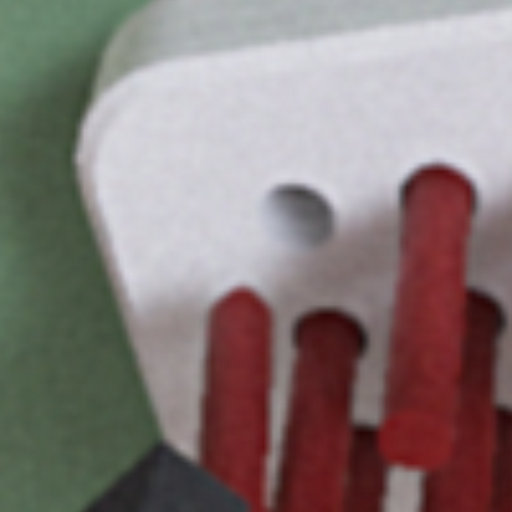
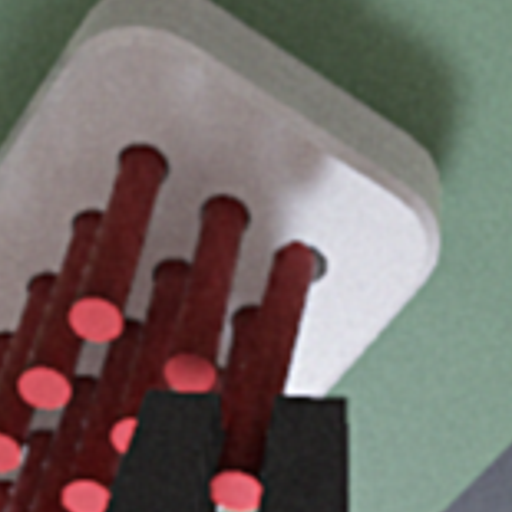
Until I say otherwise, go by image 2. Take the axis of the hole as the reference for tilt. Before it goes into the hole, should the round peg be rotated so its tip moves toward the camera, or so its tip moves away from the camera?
It should be rotated so its tip moves away from the camera.
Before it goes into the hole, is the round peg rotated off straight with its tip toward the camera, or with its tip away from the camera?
It's rotated with its tip toward the camera.
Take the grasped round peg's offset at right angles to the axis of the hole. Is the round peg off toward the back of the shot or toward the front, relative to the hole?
Toward the front
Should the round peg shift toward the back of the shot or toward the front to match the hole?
Toward the back
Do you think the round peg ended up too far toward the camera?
Yes
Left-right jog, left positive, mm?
-1.0 mm
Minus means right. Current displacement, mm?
1.0 mm
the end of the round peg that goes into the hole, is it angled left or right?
right
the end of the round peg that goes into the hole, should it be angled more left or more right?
left
